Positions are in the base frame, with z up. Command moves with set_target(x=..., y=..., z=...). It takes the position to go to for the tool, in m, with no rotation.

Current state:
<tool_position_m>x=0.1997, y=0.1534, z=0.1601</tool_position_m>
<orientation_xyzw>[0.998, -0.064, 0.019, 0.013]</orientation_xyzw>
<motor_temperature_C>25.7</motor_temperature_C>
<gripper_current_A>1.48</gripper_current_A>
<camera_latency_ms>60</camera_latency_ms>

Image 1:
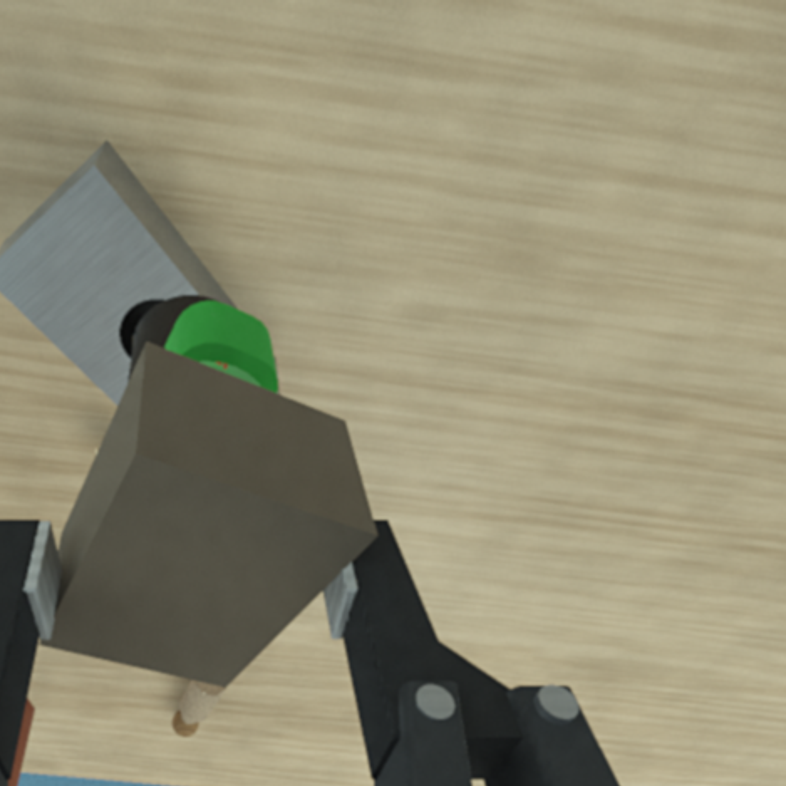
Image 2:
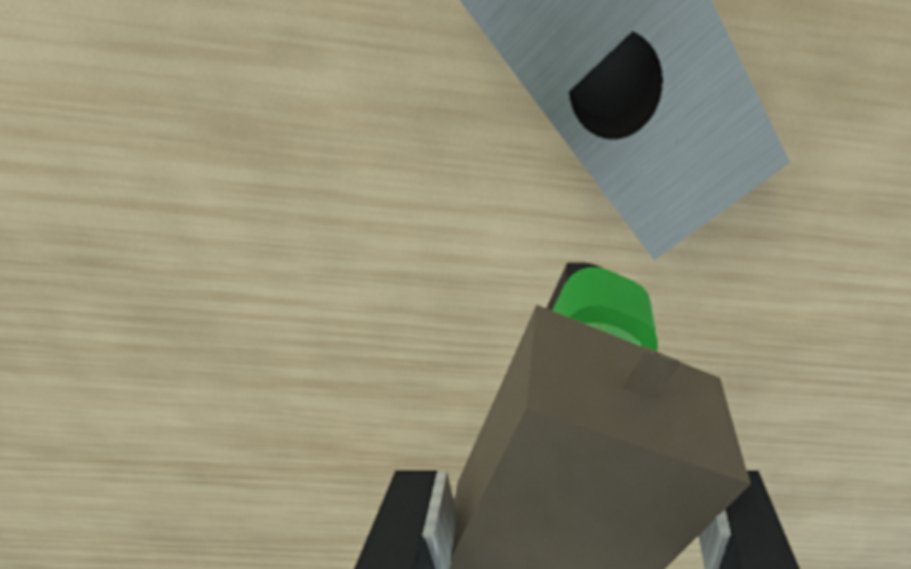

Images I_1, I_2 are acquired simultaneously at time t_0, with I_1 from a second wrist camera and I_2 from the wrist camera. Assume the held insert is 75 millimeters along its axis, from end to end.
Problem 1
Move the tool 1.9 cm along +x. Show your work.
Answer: Now at x=0.1997, y=0.1534, z=0.1601
Move by x=0.0190, y=0.0000, z=0.0000
x: 0.1997 + 0.0190 = 0.2187
y: 0.1534 + 0.0000 = 0.1534
z: 0.1601 + 0.0000 = 0.1601
=> set_target(x=0.2187, y=0.1534, z=0.1601)
